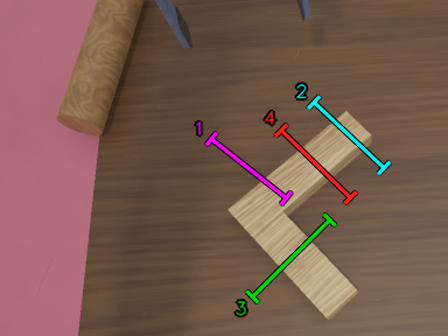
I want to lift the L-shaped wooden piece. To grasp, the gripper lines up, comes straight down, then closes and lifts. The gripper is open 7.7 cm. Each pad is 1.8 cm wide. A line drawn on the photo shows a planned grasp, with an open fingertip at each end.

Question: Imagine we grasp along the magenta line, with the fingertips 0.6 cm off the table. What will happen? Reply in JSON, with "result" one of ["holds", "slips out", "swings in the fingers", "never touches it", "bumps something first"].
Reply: {"result": "bumps something first"}
